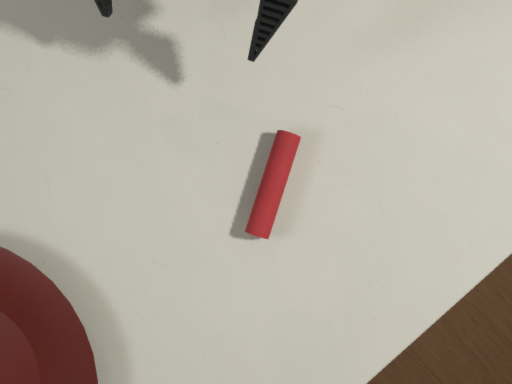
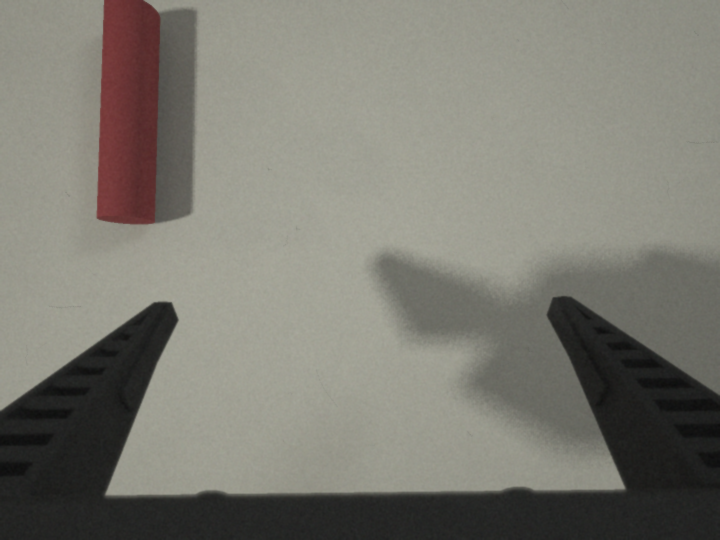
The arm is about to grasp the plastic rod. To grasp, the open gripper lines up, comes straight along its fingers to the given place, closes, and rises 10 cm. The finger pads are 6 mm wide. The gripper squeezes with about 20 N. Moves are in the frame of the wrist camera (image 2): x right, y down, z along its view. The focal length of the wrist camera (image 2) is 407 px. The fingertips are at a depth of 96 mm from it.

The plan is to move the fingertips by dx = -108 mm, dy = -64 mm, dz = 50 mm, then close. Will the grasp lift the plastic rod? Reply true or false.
true

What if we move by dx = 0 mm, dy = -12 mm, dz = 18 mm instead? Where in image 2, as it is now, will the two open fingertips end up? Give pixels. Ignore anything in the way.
(203, 261) and (517, 257)

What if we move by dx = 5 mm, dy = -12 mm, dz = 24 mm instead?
(230, 262) and (529, 258)

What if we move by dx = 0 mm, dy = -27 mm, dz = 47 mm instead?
(236, 221) and (487, 217)

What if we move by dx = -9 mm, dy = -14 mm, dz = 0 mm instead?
(138, 249) and (511, 244)
